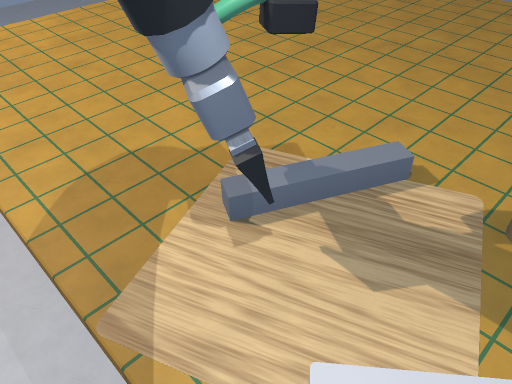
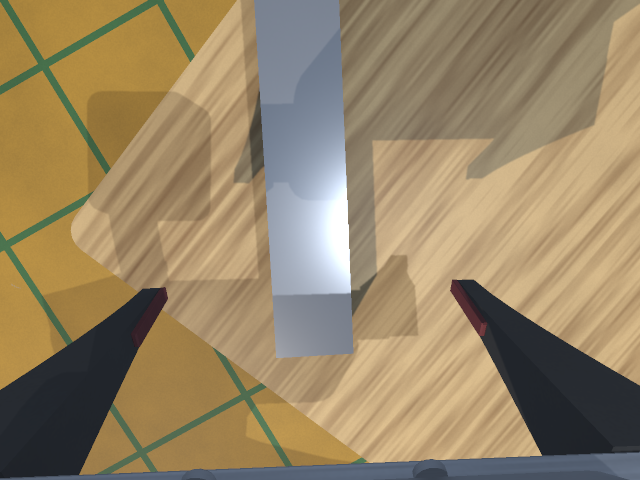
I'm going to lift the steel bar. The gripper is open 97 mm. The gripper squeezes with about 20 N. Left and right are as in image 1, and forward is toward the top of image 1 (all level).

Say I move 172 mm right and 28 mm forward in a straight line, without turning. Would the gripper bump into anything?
No
